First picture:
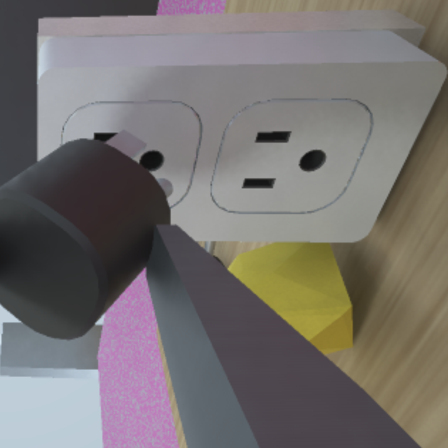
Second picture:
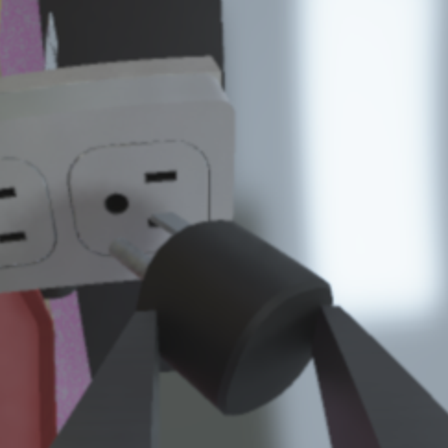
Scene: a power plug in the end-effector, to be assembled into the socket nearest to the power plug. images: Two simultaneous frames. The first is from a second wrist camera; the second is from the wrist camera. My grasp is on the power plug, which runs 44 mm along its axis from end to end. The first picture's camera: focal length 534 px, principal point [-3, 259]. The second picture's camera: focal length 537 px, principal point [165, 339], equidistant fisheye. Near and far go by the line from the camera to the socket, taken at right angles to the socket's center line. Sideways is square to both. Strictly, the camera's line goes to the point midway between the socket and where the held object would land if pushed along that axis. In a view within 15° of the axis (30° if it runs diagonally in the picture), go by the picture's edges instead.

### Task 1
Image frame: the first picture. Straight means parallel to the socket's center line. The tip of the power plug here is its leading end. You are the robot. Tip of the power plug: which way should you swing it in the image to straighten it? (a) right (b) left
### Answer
b

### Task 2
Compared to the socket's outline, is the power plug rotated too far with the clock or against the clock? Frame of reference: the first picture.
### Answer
with

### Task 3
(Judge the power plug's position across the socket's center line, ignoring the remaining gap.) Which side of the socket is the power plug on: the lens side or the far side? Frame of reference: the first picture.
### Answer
the lens side

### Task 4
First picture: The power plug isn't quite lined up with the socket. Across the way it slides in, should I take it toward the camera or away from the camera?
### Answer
away

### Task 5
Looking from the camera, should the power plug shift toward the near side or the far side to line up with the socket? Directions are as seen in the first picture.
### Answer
Far side

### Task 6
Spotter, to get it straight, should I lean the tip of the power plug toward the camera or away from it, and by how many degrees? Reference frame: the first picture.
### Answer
Toward the camera, 14°

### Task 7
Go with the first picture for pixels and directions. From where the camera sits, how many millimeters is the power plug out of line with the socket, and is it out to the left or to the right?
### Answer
3 mm, to the right
